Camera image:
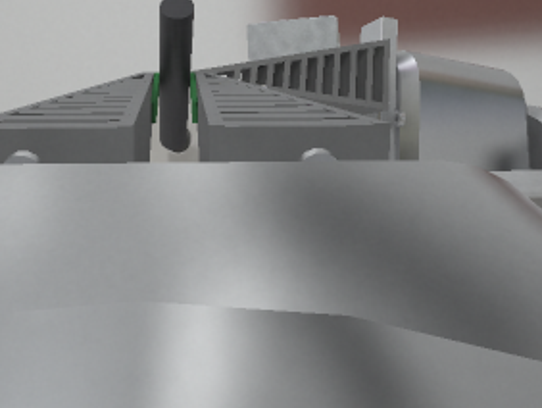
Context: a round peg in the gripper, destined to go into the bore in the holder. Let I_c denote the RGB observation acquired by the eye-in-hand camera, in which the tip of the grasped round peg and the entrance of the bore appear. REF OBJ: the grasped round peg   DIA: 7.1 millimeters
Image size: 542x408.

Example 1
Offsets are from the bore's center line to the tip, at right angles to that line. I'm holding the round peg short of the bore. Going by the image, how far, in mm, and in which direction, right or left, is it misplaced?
1 mm, left
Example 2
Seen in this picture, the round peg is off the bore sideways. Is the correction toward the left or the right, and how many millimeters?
Toward the right, 1 mm
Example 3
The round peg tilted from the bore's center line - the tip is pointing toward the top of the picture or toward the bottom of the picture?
Down
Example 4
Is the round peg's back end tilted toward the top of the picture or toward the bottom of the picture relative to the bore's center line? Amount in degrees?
31° up
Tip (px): (173, 138)
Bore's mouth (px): (178, 138)
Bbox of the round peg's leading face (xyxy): [159, 126, 186, 150]
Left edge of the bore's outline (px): (164, 138)
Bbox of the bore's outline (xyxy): [164, 124, 191, 152]
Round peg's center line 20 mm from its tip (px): (174, 88)
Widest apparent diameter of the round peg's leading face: 27 px
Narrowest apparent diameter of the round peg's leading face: 24 px
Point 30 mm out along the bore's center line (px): (179, 132)
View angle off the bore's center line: 3°
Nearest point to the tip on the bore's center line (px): (178, 136)
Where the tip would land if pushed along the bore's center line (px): (172, 139)
